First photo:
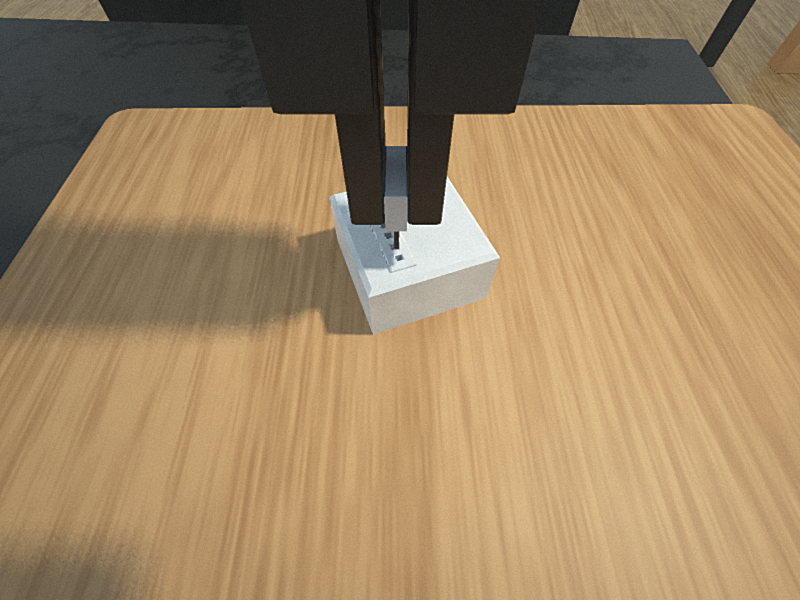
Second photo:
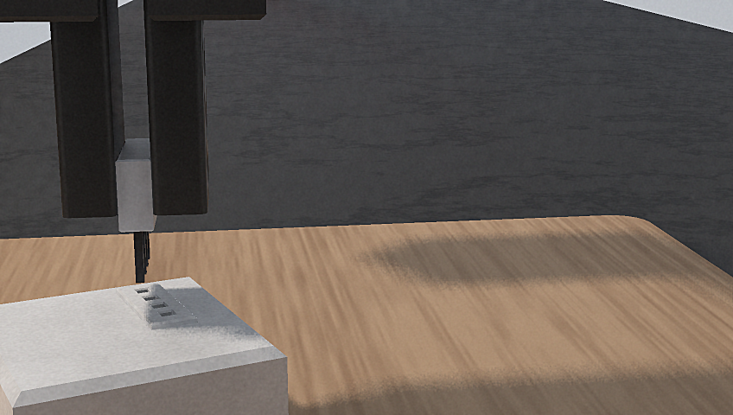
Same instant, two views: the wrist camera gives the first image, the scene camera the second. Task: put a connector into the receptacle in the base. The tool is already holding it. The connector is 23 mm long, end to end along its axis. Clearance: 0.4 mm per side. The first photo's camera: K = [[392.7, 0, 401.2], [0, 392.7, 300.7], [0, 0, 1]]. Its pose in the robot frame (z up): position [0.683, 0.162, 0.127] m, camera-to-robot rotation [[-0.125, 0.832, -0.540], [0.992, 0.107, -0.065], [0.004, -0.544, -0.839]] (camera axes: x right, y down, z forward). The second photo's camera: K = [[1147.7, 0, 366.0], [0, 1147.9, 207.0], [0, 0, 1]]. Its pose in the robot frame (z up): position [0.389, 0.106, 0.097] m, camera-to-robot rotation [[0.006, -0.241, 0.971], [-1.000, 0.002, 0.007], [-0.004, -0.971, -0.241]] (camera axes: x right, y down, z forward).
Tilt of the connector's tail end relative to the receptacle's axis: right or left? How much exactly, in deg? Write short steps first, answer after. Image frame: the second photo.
Lower end at [143, 269]
20 mm back along its center line: [138, 166]
If it were straight, that would be at [137, 166]
The difference has a component of 0.4 px right
At about 5.51 px/mm, that's 0.4 / 5.51 = 0.1 mm
Its tail end leans asin(0.1 / 20) = 0° that way
Answer: 0 deg

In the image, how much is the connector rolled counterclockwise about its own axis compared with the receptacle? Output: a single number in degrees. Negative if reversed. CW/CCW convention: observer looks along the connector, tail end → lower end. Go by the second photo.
-20
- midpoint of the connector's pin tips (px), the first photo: [396, 229]
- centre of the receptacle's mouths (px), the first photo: [391, 240]
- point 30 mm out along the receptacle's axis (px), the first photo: [389, 165]
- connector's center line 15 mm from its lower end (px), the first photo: [396, 193]
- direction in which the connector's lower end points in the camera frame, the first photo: [0.00, 0.54, 0.84]
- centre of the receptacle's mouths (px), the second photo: [154, 301]
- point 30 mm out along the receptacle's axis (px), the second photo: [147, 145]
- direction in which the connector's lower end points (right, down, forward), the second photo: [0.00, 0.97, 0.24]
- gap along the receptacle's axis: 6.1 mm
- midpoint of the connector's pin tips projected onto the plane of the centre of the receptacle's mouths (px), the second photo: [144, 300]
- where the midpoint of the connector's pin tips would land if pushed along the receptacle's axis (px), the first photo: [397, 242]

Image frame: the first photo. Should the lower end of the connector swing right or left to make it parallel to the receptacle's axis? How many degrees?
0 deg

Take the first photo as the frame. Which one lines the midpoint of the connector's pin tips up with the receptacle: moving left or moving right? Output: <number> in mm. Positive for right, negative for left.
-1.9
